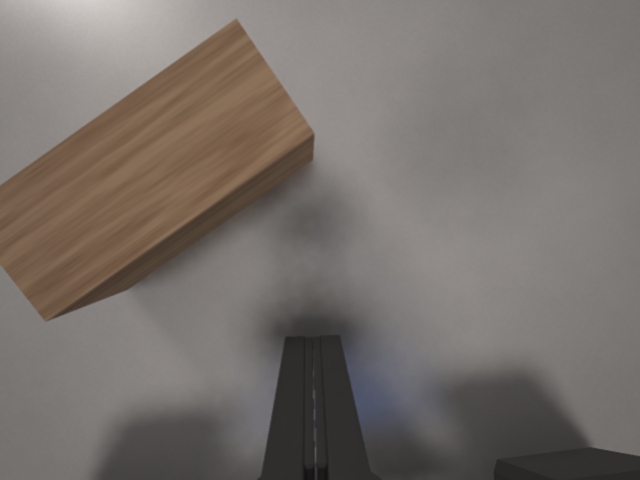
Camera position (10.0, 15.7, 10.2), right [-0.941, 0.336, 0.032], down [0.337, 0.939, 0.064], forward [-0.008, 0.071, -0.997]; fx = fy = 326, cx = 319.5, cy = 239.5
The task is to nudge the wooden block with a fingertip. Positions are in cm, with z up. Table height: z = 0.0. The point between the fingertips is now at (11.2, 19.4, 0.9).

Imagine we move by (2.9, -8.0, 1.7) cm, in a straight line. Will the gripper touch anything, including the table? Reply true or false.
true

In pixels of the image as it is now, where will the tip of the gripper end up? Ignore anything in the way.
(73, 103)
